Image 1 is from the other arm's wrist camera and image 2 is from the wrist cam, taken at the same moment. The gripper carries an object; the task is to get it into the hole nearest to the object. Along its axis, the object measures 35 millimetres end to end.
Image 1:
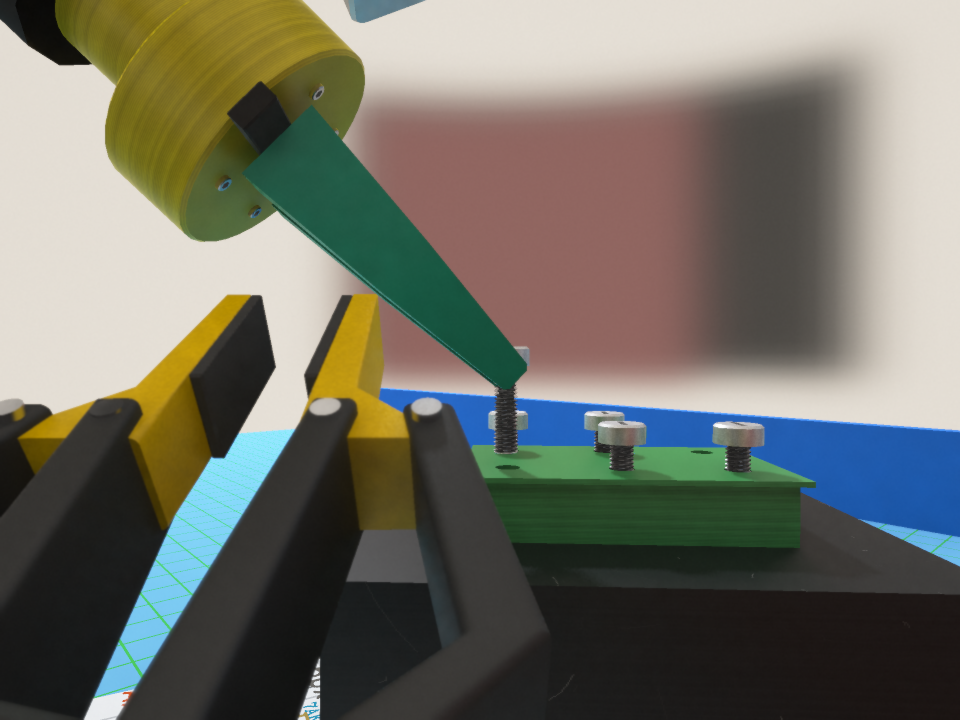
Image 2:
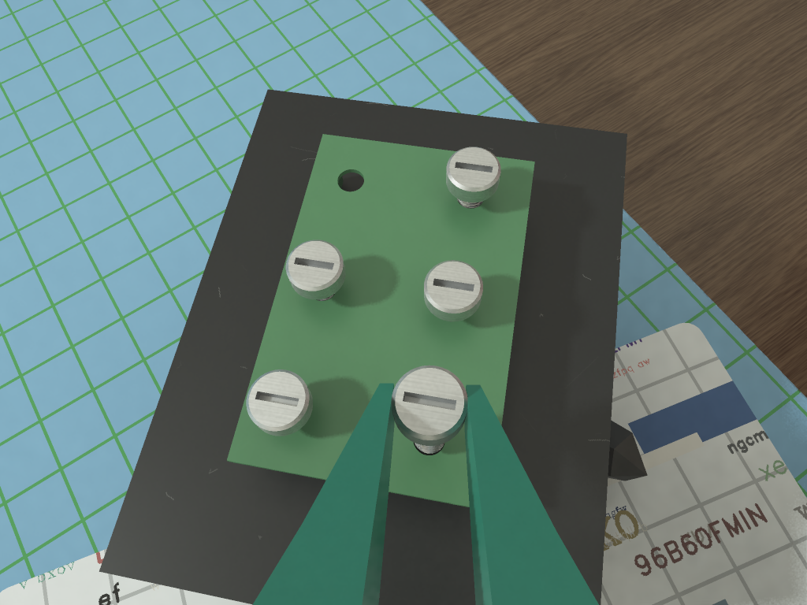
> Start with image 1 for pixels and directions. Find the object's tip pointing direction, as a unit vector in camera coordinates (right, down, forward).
[0.00, 1.00, 0.00]
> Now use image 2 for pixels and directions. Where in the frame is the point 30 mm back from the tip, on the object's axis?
(429, 406)
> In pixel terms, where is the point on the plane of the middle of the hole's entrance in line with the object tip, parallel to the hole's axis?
(429, 441)
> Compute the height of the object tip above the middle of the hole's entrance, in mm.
4.8 mm
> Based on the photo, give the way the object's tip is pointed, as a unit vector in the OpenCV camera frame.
[0.04, 0.41, 0.91]
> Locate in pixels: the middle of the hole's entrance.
(429, 439)
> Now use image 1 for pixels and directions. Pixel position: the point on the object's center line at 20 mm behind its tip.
(505, 391)
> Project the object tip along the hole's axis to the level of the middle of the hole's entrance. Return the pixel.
(505, 467)
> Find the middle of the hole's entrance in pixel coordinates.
(507, 467)
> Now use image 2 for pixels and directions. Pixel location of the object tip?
(429, 438)
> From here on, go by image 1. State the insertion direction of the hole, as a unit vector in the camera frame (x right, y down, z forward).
[0.00, 1.00, 0.00]
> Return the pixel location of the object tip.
(505, 452)
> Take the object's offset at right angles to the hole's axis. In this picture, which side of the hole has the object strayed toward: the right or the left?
It has strayed toward the left.
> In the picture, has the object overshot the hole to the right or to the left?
It has overshot to the left.
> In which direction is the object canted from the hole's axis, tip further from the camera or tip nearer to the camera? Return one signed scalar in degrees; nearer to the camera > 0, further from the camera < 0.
0.3
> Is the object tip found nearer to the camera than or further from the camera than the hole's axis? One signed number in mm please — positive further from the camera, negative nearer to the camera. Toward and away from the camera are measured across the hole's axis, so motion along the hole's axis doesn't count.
-0.2
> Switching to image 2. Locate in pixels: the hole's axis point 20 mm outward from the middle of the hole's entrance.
(429, 420)
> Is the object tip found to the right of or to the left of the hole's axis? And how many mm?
right, 0.1 mm
